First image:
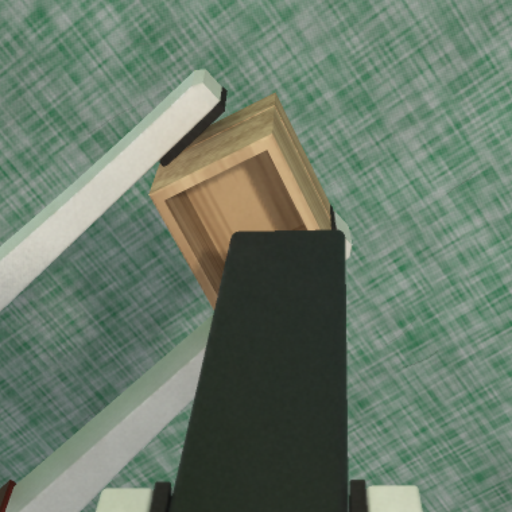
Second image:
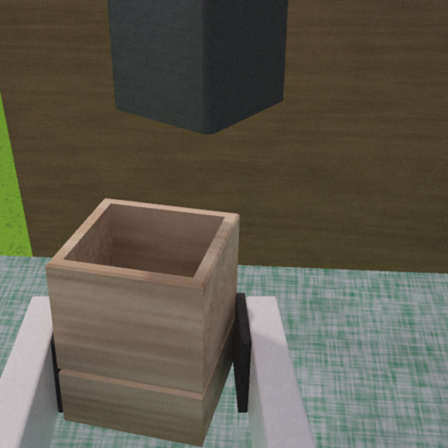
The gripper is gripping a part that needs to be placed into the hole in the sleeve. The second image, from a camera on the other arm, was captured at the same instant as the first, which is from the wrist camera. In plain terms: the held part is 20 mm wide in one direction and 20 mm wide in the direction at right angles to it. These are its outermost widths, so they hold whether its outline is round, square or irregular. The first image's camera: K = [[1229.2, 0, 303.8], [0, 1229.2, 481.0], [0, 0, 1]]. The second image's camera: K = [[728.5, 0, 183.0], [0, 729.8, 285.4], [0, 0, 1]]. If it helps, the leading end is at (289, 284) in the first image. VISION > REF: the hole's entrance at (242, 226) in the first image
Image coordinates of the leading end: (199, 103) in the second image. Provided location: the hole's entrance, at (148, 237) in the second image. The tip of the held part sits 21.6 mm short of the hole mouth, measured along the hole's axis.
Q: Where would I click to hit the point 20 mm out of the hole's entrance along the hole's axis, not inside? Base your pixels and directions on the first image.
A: (237, 262)
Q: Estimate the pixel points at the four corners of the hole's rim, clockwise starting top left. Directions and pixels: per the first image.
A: (164, 200), (267, 149), (318, 251), (218, 297)
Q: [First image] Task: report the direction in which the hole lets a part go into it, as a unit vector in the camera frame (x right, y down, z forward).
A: [0.00, -0.51, 0.86]
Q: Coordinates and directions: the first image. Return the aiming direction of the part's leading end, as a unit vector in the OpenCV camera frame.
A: [0.02, -0.51, 0.86]
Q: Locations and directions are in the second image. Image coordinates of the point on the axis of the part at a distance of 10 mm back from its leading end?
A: (198, 39)
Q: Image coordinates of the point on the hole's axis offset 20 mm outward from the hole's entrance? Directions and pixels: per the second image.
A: (144, 123)
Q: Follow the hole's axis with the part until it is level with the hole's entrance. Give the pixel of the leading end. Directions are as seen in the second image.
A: (199, 224)
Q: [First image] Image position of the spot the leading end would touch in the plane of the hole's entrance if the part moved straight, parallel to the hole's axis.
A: (290, 243)
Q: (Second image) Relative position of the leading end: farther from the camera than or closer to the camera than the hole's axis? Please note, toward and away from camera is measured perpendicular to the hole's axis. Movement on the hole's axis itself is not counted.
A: Farther
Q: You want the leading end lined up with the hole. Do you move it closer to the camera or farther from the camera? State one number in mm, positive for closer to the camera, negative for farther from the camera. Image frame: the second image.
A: 4.4
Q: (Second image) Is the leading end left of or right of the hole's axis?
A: Right
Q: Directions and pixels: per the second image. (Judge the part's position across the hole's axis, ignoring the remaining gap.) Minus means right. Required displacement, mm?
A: 8.9 mm
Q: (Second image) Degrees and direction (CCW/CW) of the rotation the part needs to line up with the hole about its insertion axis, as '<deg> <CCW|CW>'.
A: 25 CCW
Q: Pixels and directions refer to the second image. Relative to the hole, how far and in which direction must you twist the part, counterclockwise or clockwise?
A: Twist it 25° counterclockwise.
